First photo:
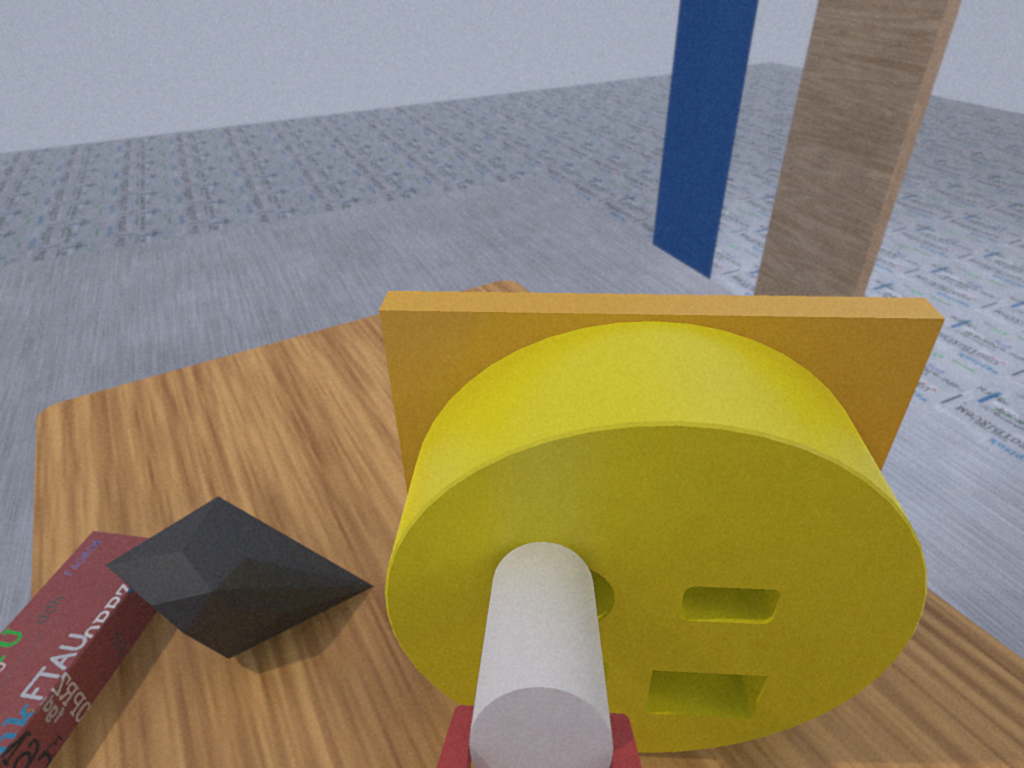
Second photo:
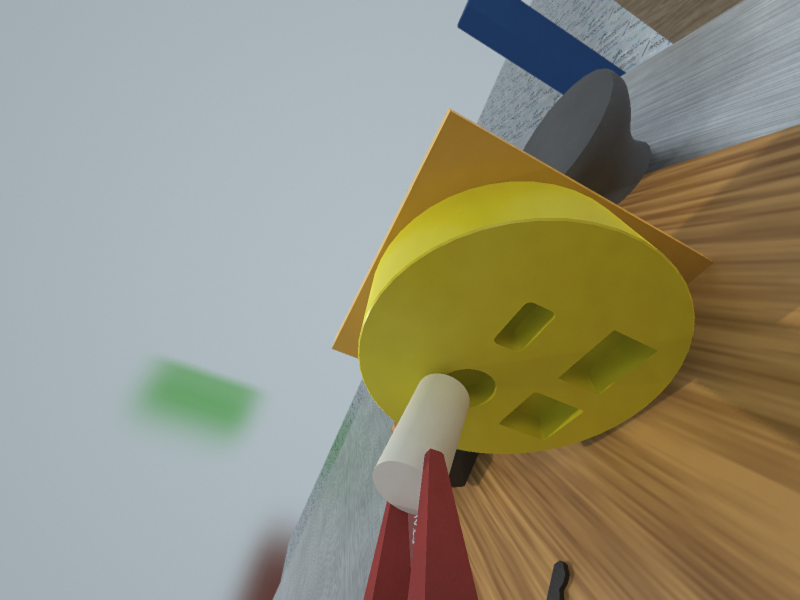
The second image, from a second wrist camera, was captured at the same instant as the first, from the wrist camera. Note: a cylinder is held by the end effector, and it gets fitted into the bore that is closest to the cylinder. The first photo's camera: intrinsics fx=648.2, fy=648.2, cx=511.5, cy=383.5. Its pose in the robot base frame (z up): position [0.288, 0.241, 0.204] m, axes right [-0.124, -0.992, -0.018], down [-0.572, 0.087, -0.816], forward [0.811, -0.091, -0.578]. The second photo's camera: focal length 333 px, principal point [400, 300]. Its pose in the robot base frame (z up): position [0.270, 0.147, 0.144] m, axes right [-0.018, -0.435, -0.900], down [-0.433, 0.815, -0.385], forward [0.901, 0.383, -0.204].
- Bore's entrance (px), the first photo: [561, 598]
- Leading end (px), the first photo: [542, 587]
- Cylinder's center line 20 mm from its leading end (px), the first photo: [542, 645]
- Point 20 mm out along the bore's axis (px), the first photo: [561, 679]
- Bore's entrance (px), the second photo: [466, 389]
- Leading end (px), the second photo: [442, 395]
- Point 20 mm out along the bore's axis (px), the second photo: [471, 431]
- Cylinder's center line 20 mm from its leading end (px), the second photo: [428, 430]
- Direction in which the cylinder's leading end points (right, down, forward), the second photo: [0.37, -0.40, 0.84]
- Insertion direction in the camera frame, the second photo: [0.06, -0.58, 0.81]
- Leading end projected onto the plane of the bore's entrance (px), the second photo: [442, 388]
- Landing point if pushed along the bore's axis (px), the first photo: [543, 572]

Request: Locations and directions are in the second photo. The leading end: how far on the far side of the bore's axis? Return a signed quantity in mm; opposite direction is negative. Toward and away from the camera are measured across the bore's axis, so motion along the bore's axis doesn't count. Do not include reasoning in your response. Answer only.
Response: -1.6

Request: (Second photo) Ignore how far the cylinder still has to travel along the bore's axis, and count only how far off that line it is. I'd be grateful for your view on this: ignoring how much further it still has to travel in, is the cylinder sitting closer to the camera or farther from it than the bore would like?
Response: closer

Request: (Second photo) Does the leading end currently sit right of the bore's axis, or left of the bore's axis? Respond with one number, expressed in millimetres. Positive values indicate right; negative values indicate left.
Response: -10.0

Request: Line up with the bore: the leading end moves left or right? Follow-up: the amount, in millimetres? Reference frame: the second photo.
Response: 10.0 mm right

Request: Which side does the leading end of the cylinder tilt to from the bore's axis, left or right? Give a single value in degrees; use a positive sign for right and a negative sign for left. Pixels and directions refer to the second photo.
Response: 16

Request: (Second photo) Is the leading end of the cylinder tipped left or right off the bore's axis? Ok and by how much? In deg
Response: 16° right

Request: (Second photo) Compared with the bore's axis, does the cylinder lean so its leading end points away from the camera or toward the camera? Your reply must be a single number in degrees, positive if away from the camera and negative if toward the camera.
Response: 12

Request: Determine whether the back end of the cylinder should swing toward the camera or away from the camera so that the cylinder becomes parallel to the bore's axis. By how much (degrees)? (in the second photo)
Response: 12° away
